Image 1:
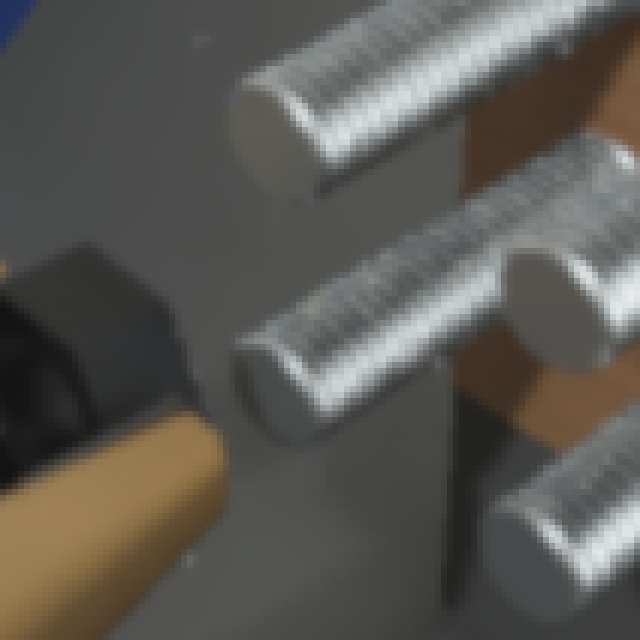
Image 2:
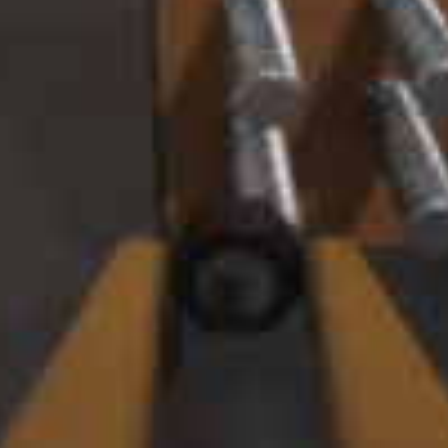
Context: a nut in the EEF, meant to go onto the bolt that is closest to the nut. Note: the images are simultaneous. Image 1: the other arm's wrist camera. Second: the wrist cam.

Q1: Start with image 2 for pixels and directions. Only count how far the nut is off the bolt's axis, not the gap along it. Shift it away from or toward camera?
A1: Away

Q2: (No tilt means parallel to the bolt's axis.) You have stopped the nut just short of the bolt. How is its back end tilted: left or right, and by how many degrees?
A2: Left, 3°

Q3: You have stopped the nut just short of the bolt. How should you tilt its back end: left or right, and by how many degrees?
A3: Right, 3°

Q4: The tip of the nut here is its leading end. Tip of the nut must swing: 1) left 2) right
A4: 1

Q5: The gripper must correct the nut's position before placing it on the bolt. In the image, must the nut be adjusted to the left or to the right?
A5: To the right
